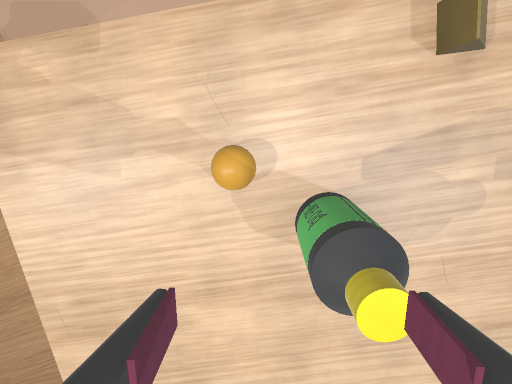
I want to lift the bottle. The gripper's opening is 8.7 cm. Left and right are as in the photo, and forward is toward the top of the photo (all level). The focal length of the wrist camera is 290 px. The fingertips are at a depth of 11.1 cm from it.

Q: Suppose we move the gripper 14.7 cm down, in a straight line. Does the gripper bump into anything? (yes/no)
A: yes
